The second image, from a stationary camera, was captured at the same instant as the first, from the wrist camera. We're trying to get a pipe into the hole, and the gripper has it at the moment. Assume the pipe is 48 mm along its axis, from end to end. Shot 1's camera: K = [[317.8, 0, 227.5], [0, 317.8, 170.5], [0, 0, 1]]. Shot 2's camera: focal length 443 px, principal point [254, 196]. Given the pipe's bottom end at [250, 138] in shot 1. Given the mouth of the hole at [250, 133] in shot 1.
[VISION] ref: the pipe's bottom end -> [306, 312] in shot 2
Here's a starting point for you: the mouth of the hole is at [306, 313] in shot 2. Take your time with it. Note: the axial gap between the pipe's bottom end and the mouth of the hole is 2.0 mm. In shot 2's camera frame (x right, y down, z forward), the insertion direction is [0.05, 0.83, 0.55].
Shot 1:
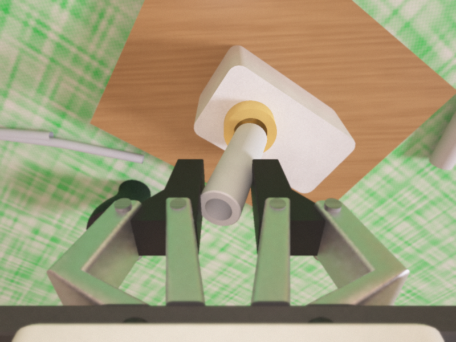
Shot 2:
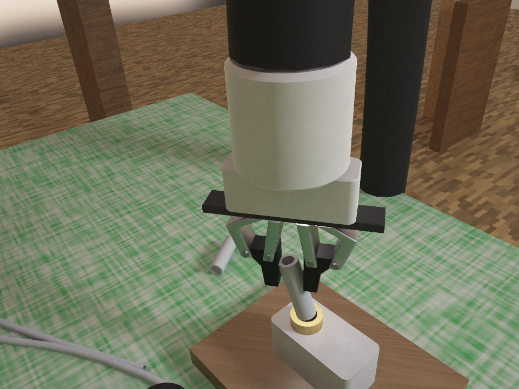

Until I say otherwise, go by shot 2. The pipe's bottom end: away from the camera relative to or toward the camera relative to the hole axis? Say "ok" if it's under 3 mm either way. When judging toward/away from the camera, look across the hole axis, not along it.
ok

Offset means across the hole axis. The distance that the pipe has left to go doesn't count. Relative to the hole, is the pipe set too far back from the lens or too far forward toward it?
Too far forward toward the lens, 1.1 mm.

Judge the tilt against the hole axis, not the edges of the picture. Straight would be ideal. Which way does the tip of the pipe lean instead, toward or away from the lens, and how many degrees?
Toward the lens, 3°
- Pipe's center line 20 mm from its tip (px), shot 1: [239, 162]
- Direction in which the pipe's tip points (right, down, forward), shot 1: [0.26, -0.54, 0.80]
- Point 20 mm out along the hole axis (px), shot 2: [306, 293]
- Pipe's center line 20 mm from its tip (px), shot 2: [299, 292]
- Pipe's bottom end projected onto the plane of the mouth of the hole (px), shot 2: [306, 314]
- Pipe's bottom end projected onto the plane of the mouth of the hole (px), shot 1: [250, 135]
